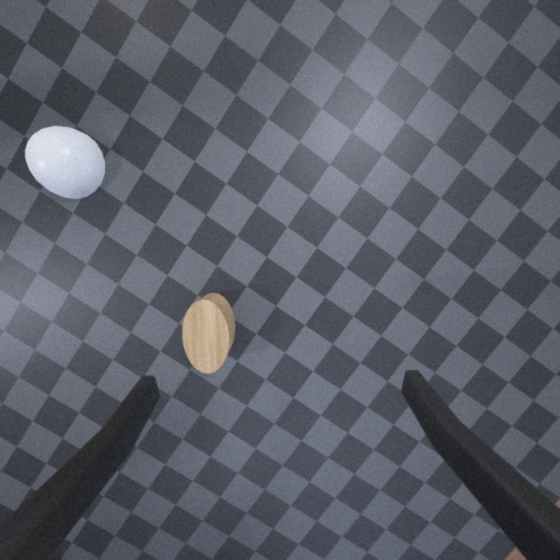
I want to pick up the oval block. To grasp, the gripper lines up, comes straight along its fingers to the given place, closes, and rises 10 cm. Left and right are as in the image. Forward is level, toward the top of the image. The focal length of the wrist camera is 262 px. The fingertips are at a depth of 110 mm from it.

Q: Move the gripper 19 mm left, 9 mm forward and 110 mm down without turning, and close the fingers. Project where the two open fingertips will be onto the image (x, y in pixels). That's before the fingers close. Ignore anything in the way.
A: (195, 307) and (318, 304)

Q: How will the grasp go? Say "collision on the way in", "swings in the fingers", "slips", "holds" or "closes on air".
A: collision on the way in
